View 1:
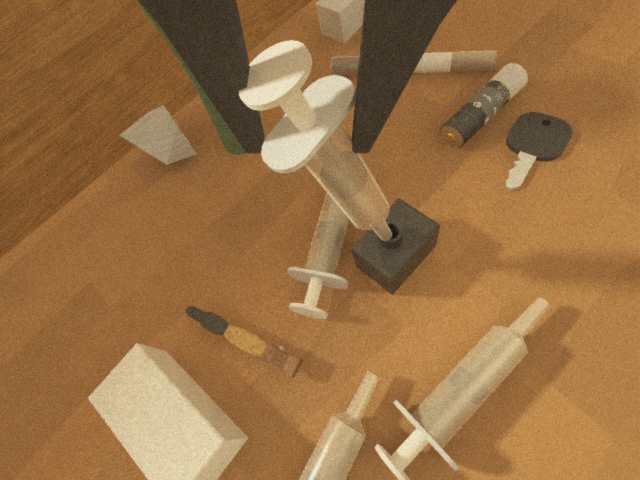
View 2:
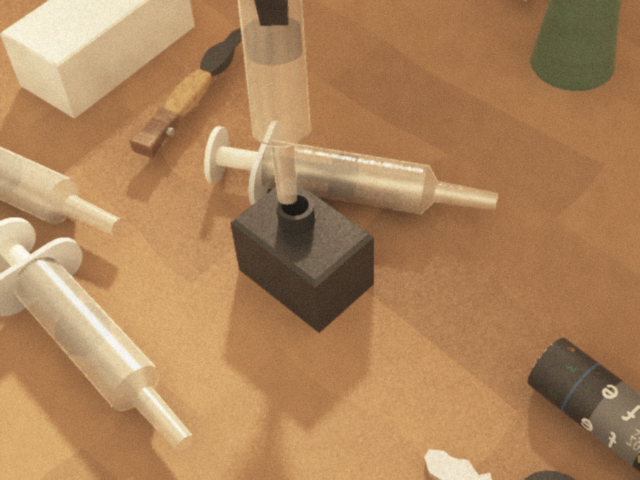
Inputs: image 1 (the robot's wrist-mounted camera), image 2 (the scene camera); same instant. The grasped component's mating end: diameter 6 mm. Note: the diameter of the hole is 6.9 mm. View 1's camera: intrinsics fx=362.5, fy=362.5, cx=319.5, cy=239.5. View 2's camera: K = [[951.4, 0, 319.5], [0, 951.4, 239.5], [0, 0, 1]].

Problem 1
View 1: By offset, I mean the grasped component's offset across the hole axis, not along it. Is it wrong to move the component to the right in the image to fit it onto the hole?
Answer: No
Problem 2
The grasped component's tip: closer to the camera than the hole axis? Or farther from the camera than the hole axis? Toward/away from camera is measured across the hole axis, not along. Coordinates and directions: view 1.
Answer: Closer
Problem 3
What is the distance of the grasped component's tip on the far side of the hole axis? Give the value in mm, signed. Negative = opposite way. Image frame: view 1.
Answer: -1.8
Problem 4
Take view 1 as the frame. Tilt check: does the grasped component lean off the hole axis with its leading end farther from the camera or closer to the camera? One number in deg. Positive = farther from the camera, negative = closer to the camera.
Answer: 1
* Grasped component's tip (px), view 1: (385, 235)
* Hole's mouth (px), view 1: (389, 231)
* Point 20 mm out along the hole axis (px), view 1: (388, 204)
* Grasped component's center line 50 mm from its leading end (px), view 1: (334, 161)
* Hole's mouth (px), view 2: (295, 205)
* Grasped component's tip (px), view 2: (287, 198)
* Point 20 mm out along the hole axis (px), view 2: (289, 149)
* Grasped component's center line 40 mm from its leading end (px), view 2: (274, 52)
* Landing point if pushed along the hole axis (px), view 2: (287, 200)
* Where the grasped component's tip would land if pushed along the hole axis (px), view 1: (385, 235)
